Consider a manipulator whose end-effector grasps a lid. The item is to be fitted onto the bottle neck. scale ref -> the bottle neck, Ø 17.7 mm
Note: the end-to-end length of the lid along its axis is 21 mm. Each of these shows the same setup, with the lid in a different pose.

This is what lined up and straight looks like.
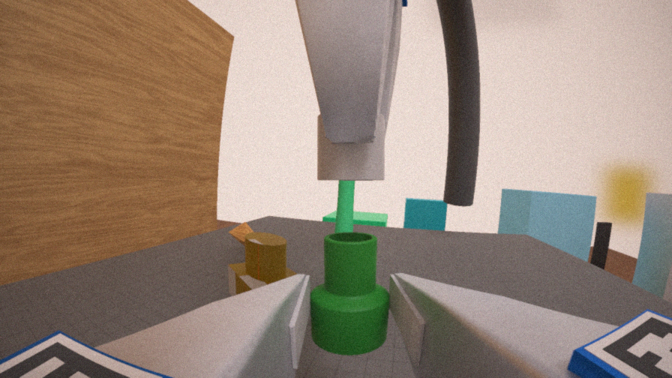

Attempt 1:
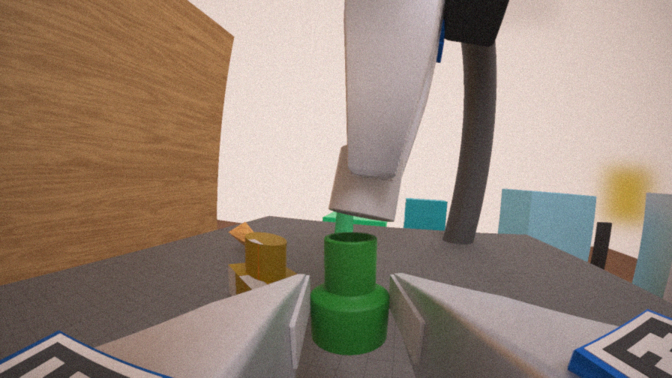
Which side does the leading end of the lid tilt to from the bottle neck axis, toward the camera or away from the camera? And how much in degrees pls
toward, 11°
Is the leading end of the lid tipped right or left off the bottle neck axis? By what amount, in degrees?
left, 11°
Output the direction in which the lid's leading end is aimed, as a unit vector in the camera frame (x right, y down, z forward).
[-0.20, 0.97, -0.13]

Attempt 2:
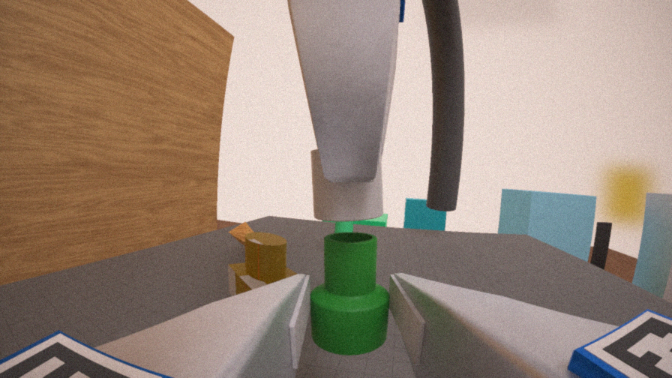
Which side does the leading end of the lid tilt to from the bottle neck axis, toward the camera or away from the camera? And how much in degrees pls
away, 1°
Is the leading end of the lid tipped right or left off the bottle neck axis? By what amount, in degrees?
right, 3°
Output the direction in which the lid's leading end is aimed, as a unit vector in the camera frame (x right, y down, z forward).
[0.05, 1.00, 0.06]

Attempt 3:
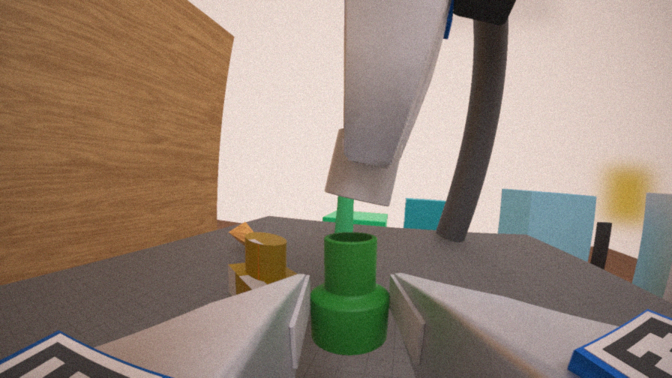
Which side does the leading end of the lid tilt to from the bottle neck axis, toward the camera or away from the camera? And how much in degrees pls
toward, 2°
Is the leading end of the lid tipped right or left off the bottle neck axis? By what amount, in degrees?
left, 13°
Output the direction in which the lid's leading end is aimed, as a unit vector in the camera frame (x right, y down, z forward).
[-0.22, 0.97, 0.01]

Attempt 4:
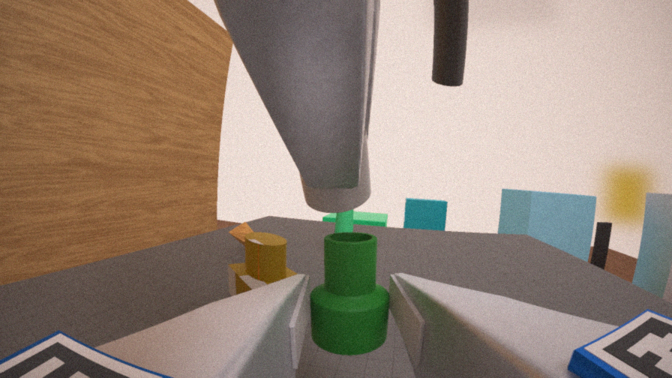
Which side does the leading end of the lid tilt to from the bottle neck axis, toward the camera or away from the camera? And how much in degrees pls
away, 29°
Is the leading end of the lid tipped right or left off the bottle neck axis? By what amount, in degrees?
right, 6°
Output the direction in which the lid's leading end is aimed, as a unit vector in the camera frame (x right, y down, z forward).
[0.12, 0.85, 0.51]

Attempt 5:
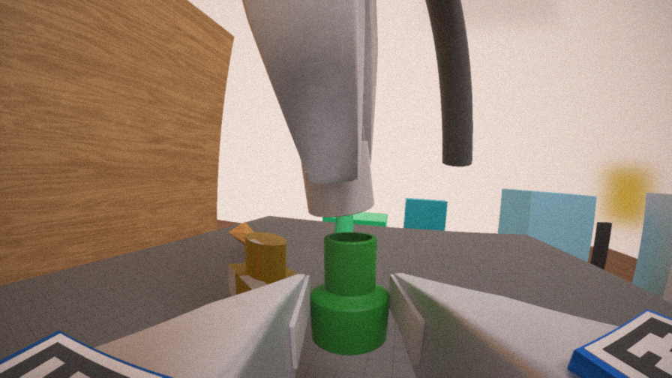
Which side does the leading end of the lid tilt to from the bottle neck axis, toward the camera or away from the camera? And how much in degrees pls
away, 8°
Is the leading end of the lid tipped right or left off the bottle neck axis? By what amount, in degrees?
right, 7°
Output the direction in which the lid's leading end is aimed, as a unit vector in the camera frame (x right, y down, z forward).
[0.13, 0.98, 0.17]

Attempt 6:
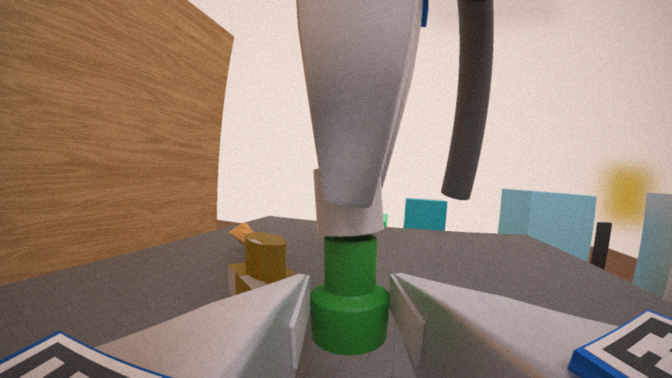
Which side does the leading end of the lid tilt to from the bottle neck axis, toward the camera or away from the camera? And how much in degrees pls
toward, 2°
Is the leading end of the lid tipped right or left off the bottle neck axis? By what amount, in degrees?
right, 4°
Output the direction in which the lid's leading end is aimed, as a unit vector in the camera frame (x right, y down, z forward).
[0.07, 1.00, 0.00]

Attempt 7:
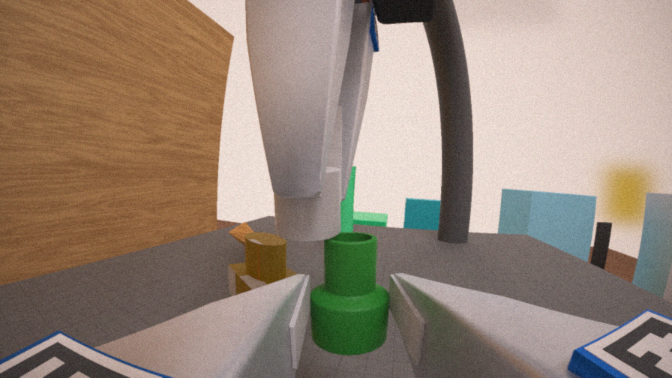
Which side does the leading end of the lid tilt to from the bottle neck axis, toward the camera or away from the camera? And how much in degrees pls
away, 8°
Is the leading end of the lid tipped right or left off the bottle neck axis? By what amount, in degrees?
right, 1°
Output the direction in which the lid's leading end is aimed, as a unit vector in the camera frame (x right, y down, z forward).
[0.01, 0.98, 0.18]
